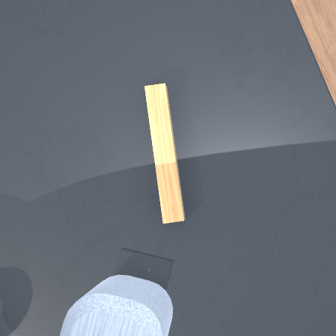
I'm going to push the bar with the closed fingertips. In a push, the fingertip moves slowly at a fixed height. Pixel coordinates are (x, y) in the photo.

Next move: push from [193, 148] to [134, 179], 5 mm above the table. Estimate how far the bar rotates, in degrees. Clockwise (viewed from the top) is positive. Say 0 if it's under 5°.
24
